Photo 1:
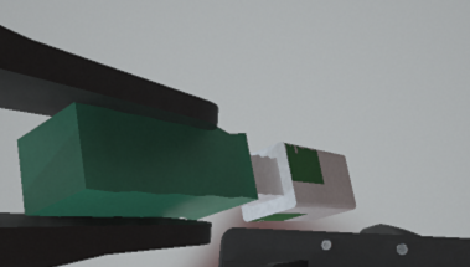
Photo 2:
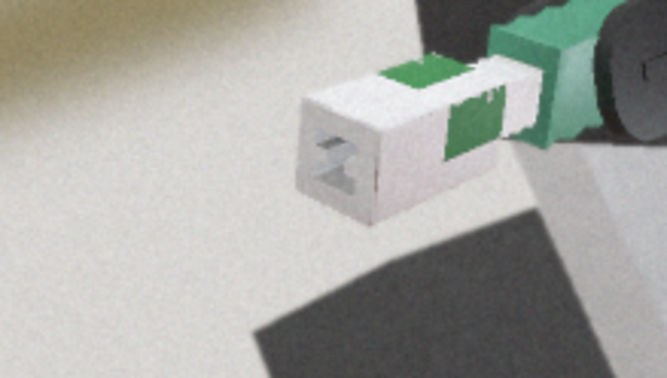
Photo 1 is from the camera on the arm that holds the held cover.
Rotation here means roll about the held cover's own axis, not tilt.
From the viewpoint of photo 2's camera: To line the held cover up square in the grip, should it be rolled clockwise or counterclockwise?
counterclockwise

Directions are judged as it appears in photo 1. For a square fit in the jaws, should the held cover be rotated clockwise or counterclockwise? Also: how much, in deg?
clockwise, 17°

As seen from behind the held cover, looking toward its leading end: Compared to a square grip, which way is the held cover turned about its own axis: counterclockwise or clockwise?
counterclockwise
